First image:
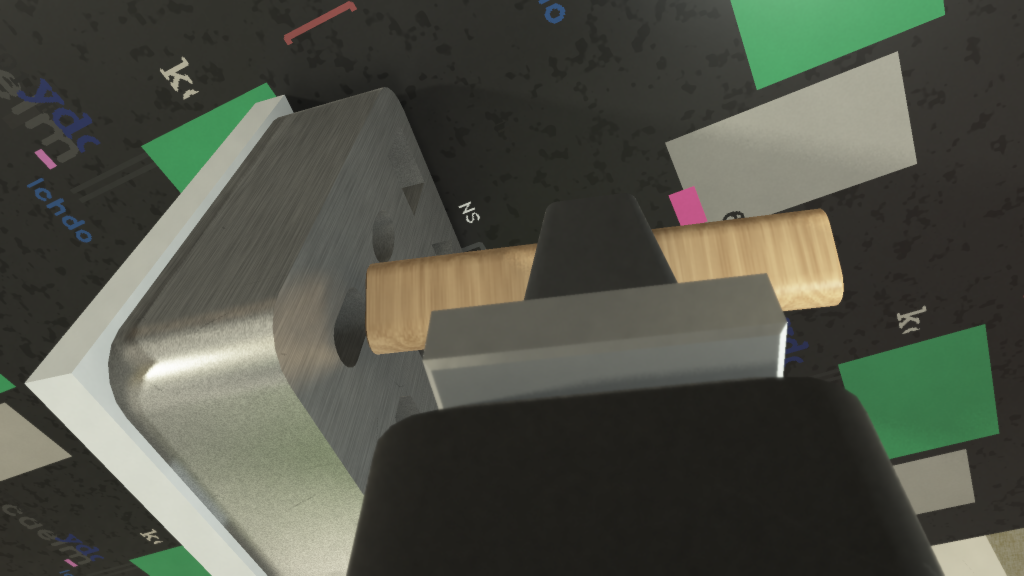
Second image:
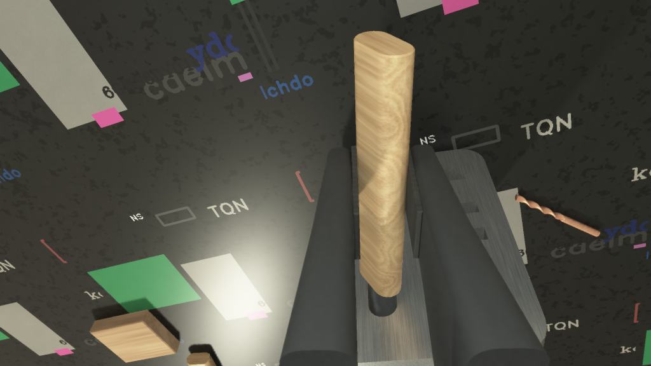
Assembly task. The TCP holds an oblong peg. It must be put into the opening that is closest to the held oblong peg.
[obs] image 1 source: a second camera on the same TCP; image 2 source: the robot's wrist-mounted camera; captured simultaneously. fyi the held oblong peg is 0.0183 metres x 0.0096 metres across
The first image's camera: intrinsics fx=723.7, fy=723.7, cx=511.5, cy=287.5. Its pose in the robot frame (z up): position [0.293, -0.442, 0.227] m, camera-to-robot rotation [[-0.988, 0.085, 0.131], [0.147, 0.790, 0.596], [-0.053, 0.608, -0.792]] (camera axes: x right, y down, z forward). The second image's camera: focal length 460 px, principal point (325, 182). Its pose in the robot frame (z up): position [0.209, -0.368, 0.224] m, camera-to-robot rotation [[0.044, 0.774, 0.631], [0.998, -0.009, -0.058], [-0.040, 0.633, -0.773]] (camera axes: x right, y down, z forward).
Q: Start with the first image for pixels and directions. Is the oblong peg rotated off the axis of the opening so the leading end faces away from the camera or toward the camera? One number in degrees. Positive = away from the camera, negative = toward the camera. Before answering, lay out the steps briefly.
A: If it were straight, the oblong peg would be seen about 66° from end-on
It's seen about 72° from end-on
Its back end leans 72 - 66 = 6° away from the camera, so its leading end points toward the camera
Answer: -6
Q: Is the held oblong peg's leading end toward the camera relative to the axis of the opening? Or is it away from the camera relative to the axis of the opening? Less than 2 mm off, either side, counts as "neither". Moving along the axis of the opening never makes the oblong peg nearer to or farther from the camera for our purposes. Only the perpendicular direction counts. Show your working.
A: The first image: leading end at (373, 308), opening at (352, 326)
The second image: leading end at (379, 278), opening at (382, 294)
Let g be the gap along the axis, d the offset away from the first image's camera, and s the offset downward in the first image
s ≈ -2.5 mm
In the first image it looks 4.6 mm out along the axis: 0.9 g + 0.43 d = 4.6
In the second image it looks 0.3 mm across the axis (right is positive): 0.66 d + 0.75 s = 0.3
Solving: g = 3.5 mm, d = 3.3 mm
Answer: Away
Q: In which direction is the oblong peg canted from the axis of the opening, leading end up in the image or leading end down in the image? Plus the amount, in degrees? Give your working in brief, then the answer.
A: Leading end at (373, 308)
50 mm back along its center line: (630, 279)
If it were straight, that would be at (626, 254)
The difference has a component of 25.1 px down in the image
At about 5.45 px/mm, that's 25.1 / 5.45 = 4.6 mm
Its back end leans asin(4.6 / 50) = 5° that way, so its leading end points up in the image
Answer: Up, 5 degrees
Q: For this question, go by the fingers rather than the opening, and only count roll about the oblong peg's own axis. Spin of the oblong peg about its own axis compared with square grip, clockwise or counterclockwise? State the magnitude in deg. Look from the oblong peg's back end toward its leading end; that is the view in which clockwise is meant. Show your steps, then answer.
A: Across its leading end, its midline runs from (372, 353) to (373, 266)
Square in the fingers, that would run from (364, 339) to (381, 280)
So it's rolled about 31° counterclockwise
Answer: Counterclockwise, 31 degrees
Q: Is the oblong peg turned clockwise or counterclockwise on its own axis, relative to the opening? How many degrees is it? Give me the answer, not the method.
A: Counterclockwise, 32 degrees
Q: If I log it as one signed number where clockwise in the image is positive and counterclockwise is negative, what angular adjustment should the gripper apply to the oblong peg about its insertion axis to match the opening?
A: 32°
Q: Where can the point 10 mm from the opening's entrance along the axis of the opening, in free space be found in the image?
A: (400, 316)
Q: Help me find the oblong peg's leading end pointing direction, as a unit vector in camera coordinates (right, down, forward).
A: [-0.99, 0.11, 0.13]
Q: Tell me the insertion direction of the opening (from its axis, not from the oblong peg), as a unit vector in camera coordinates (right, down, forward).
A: [-0.95, 0.20, 0.22]
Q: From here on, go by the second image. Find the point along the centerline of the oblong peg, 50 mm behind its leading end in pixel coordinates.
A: (381, 163)
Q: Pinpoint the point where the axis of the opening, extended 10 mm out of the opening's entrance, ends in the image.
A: (378, 275)
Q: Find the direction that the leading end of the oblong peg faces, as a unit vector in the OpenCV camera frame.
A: [0.06, 0.79, 0.61]
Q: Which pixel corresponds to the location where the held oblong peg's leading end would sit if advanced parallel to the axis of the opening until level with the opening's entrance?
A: (381, 284)
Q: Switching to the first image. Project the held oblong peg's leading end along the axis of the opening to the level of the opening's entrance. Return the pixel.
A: (356, 312)
